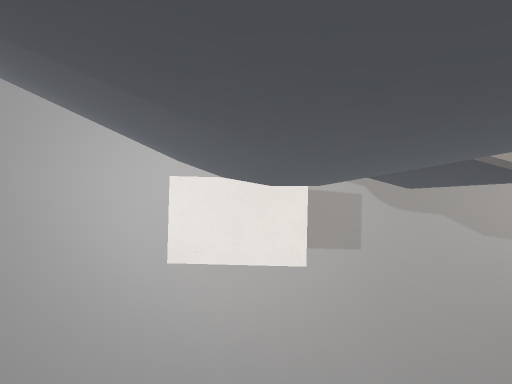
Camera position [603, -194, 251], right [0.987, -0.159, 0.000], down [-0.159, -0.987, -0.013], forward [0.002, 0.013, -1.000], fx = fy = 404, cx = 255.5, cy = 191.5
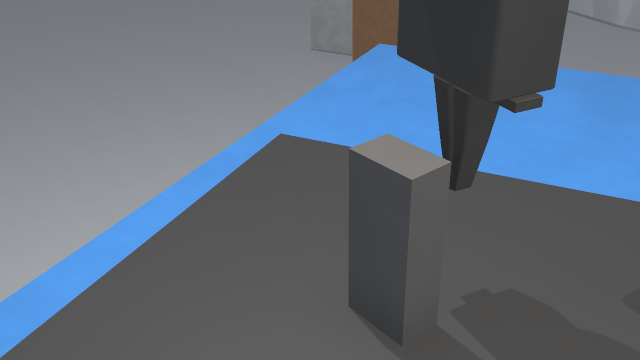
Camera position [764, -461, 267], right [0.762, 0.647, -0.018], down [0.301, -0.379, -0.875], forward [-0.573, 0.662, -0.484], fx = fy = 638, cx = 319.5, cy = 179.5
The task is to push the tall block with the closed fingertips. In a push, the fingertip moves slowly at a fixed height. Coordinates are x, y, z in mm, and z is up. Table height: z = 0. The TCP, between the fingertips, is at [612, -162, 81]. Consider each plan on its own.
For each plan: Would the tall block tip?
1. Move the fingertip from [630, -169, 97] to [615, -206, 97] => Yes.
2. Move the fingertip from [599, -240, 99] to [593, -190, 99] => Yes.
